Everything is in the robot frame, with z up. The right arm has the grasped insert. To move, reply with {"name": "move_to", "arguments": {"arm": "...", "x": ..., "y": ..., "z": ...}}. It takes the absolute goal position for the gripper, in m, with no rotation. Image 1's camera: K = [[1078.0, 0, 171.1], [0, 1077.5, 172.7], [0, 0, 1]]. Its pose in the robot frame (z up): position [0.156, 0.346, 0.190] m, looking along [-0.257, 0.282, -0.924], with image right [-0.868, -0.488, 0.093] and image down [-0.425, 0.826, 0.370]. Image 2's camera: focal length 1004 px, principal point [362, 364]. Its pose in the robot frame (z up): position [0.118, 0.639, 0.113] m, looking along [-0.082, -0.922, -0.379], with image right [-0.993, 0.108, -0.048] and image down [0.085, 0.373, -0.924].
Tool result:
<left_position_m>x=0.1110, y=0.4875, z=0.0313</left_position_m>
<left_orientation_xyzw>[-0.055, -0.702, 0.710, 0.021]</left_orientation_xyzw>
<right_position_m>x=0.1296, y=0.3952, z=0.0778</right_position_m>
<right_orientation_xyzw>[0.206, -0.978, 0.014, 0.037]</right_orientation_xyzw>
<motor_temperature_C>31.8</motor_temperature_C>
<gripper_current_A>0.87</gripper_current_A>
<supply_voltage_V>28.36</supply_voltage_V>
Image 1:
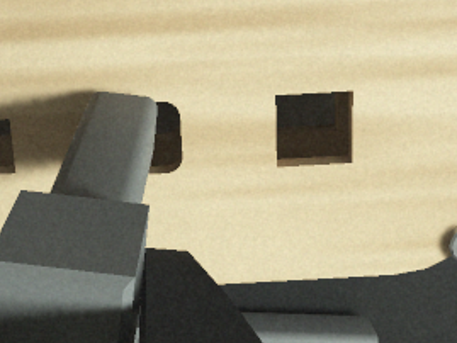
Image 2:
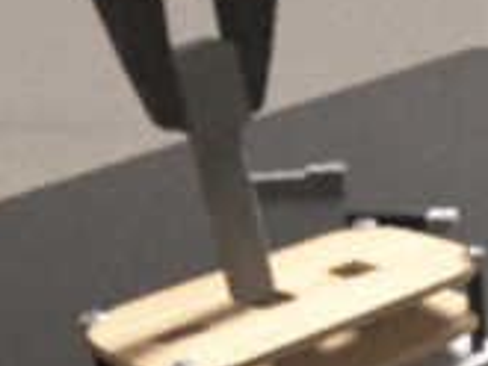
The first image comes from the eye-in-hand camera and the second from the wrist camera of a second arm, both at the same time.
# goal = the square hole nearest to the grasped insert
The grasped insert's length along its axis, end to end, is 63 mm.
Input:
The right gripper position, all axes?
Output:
x=0.1296, y=0.3952, z=0.0778
